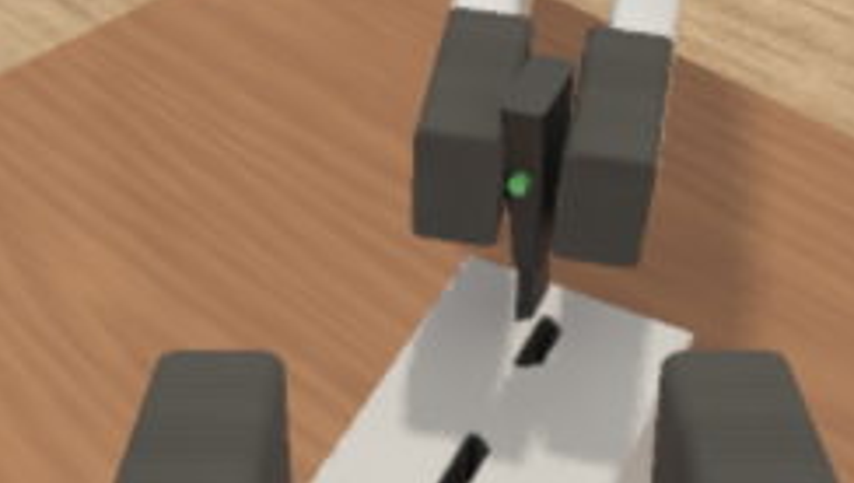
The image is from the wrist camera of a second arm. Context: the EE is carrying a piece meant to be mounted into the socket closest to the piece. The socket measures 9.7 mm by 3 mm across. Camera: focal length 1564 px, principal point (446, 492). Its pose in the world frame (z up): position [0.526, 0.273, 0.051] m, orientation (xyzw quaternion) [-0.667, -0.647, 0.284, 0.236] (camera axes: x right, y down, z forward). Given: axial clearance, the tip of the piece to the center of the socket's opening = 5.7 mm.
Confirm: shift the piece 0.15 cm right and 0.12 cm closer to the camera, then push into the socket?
No. Swing the piece's tail end 5° right and 2° closer to the camera, pivoting on its leading end. Twist it 2° clockwise, as seen from its tail end. Then make that move, and slide it straight in.

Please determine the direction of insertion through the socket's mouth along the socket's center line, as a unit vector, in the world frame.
[-0.06, -0.13, -0.99]

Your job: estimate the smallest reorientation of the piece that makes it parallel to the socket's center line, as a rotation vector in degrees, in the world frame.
[-5, 3, 0]
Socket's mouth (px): (539, 343)
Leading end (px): (534, 303)
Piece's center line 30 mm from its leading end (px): (537, 98)
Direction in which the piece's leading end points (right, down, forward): [0.03, 0.68, 0.74]
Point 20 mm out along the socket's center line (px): (557, 223)
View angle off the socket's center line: 46°
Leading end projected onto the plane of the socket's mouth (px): (529, 335)
